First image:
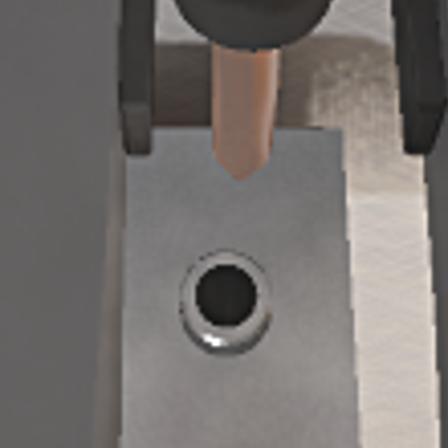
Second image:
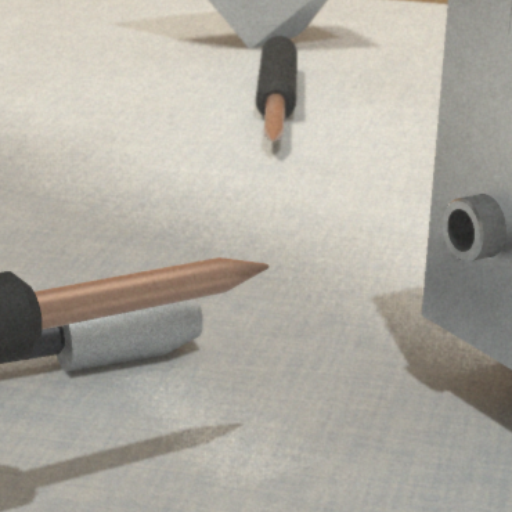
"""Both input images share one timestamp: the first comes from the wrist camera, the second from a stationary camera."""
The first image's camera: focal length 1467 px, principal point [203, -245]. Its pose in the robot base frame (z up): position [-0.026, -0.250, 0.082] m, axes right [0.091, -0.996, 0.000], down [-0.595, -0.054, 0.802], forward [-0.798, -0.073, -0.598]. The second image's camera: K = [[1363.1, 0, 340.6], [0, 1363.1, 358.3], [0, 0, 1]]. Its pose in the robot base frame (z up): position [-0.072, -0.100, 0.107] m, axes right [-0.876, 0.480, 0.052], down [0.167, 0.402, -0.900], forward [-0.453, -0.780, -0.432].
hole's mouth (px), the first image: [226, 295]
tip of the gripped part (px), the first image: [239, 177]
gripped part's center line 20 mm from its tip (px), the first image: [245, 84]
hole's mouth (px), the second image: [460, 230]
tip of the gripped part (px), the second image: [267, 266]
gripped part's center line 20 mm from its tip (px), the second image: [142, 290]
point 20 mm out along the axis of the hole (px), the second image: [356, 250]
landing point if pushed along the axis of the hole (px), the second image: [457, 228]
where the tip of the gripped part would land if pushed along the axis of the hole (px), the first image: [233, 295]
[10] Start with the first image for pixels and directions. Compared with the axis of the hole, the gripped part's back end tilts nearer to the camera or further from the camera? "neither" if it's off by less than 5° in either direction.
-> neither
